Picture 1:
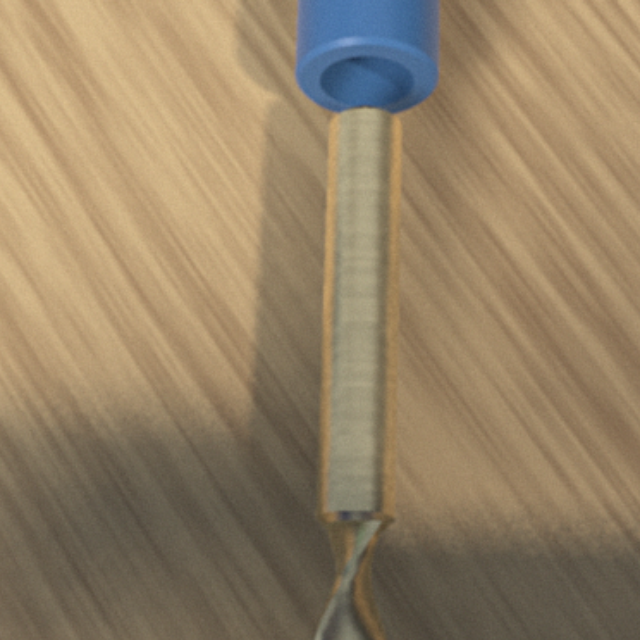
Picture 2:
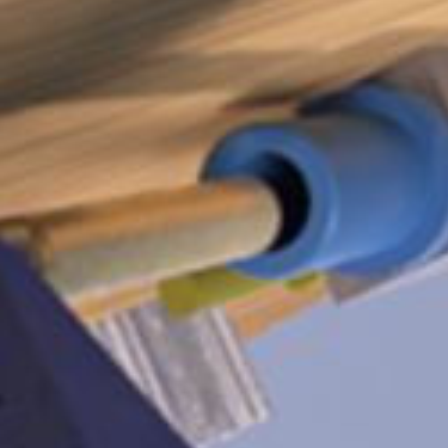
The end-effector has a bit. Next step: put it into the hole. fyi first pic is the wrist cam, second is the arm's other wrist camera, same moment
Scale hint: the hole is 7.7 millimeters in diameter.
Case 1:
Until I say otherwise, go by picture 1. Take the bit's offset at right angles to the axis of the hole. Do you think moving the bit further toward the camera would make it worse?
Yes
